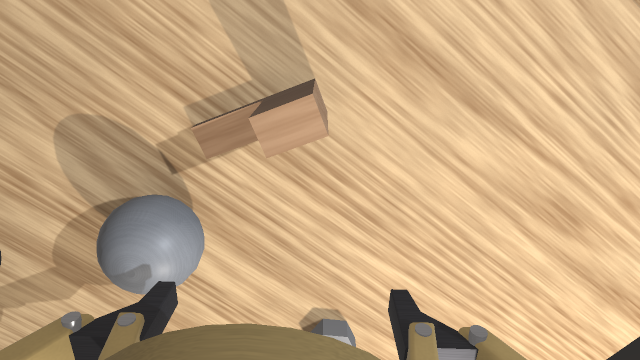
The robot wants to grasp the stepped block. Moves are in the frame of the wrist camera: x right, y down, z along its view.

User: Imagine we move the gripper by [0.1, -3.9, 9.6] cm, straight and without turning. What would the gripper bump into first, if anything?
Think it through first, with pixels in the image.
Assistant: Path of the gripper's tip: [283, 296] to [300, 179]
Height above the table: 17.8 cm to 7.4 cm
Nothing is in the way.
Answer: Nothing

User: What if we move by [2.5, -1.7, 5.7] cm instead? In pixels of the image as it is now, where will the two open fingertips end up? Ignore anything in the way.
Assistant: [273, 222] and [418, 227]

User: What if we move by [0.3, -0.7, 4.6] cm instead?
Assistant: [221, 247] and [376, 252]

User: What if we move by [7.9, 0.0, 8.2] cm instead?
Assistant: [378, 247] and [505, 252]
